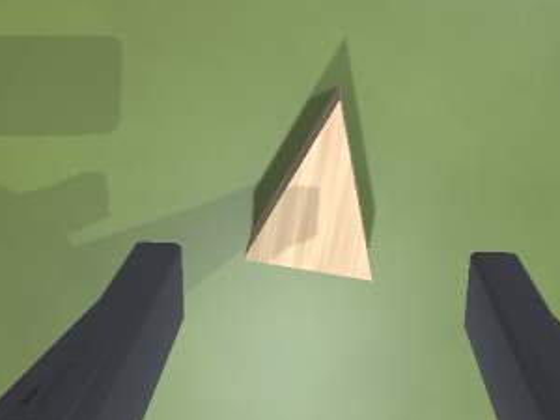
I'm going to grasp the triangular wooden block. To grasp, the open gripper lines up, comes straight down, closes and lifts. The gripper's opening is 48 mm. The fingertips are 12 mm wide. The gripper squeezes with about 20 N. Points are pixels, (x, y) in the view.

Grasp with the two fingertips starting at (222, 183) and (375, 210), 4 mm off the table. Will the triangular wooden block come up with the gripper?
Yes.
